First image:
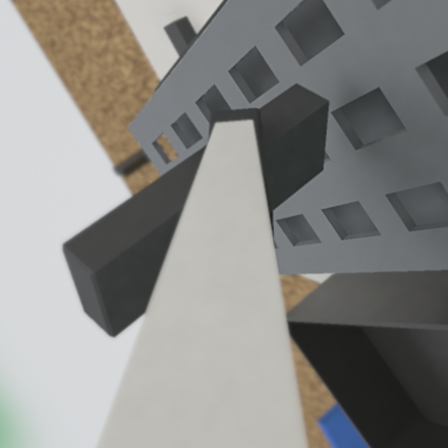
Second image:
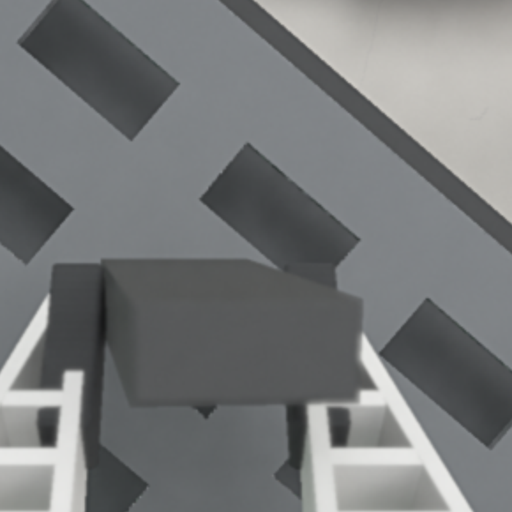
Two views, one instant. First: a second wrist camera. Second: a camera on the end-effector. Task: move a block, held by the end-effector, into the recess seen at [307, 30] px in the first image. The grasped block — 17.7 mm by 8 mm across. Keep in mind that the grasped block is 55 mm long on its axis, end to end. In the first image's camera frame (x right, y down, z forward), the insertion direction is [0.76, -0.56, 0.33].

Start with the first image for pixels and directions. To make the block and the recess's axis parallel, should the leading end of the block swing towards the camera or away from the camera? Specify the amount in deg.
Towards, 9 deg
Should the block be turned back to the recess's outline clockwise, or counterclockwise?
clockwise
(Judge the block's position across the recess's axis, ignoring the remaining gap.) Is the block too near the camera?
No
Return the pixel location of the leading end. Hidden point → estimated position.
[312, 126]
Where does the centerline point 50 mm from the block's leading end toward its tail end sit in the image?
[111, 276]
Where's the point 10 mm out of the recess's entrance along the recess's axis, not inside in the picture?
[268, 55]
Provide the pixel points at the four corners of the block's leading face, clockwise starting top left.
[300, 85], [328, 100], [323, 165], [297, 150]
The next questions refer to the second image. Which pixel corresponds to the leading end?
[173, 291]
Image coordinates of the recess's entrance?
[279, 219]
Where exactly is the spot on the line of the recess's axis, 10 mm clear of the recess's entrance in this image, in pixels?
[285, 213]
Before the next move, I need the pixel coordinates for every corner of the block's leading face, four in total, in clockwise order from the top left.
[104, 262], [241, 262], [240, 319], [104, 320]
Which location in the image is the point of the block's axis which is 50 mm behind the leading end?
[238, 345]
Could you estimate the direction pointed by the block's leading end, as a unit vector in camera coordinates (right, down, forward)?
[-0.12, -0.14, 0.98]
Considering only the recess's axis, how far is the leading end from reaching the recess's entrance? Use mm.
8.4 mm
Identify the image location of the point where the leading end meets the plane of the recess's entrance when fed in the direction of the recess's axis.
[174, 292]
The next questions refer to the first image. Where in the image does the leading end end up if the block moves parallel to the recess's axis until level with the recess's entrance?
[342, 104]
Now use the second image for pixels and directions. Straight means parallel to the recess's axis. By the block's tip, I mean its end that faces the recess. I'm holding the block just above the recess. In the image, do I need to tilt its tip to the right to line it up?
Yes
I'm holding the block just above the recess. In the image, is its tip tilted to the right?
No
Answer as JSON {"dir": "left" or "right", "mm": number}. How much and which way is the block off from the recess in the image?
{"dir": "left", "mm": 13.5}
